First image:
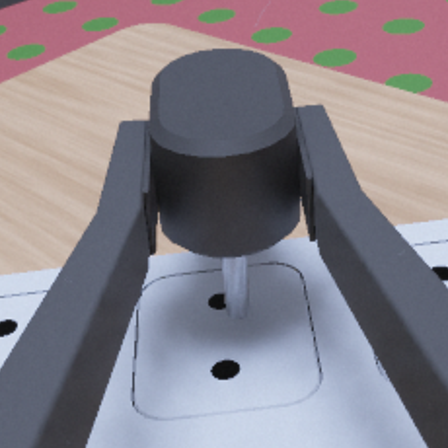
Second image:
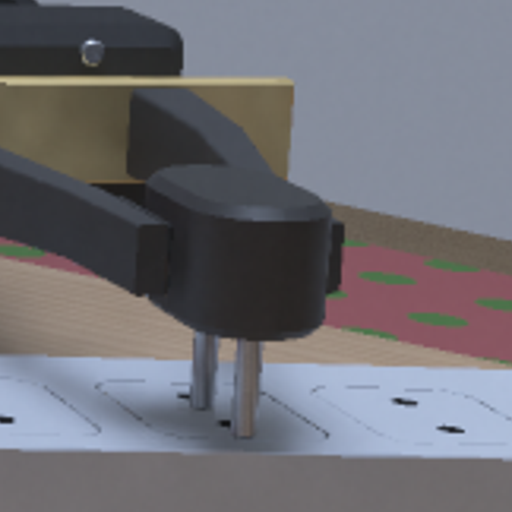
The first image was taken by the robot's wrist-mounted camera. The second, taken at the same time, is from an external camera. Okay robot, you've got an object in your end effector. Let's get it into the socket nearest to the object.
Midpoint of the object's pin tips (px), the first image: (235, 282)
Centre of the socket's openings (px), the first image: (223, 333)
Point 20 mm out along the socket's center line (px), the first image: (208, 239)
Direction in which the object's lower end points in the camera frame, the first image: [0.08, 0.92, 0.38]
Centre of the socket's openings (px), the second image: (210, 410)
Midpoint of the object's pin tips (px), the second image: (222, 421)
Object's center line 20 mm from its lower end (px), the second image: (230, 305)
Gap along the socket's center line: 1 mm
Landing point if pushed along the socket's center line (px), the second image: (221, 429)
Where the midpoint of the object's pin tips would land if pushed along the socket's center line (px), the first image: (236, 288)
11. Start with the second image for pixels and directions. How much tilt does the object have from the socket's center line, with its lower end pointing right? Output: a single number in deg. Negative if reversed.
3
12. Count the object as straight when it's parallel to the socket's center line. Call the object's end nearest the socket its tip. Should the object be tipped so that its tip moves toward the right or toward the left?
Its tip should move toward the left.
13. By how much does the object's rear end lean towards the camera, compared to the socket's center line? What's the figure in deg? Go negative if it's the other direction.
1
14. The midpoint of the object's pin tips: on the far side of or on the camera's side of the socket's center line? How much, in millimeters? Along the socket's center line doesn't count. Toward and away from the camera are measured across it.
13 mm to the camera's side
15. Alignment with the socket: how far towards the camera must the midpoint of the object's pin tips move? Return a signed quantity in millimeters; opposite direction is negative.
-13
